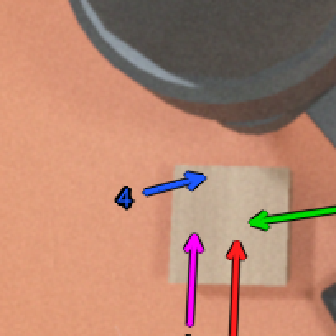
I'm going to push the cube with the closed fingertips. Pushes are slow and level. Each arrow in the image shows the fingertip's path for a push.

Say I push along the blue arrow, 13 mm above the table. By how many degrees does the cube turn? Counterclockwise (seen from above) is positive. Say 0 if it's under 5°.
-25
